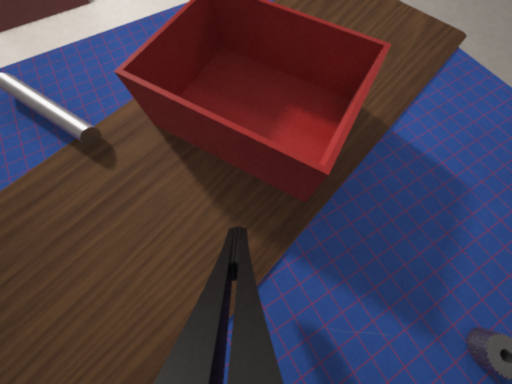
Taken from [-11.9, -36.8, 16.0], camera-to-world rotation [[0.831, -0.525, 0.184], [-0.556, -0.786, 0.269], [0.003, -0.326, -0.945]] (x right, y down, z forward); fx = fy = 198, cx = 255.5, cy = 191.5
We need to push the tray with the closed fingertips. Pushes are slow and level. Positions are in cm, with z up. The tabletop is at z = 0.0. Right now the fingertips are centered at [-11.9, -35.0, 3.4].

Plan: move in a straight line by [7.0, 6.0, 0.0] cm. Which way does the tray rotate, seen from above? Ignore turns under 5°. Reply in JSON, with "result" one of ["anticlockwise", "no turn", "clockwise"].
{"result": "anticlockwise"}

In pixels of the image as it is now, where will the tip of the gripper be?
[274, 118]

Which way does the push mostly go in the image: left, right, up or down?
up

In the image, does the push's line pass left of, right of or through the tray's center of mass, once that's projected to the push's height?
Right of it
